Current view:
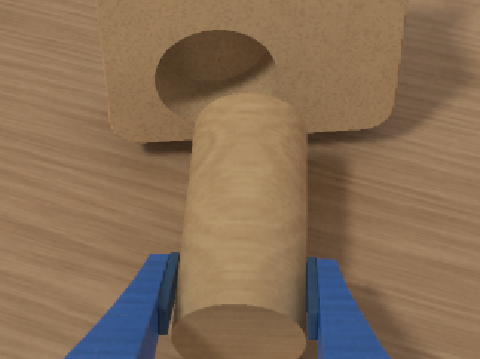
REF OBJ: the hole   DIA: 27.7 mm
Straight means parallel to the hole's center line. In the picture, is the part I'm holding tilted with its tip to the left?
No
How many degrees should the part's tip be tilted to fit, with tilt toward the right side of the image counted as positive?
-8°
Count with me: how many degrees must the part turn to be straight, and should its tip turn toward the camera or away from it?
4 degrees, away from the camera.
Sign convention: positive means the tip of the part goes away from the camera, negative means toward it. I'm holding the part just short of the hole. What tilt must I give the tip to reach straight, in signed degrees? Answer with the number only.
4
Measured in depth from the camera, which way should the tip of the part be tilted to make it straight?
Away from the camera
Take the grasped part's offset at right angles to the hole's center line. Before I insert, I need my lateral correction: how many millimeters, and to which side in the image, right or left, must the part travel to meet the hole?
6.2 mm, left
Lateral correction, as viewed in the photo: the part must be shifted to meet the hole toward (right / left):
Left
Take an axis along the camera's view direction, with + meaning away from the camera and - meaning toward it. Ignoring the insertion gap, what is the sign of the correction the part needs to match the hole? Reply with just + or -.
-
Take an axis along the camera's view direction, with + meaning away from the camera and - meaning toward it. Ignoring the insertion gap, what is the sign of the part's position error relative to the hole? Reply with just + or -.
+
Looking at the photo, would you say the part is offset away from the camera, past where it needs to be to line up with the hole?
Yes
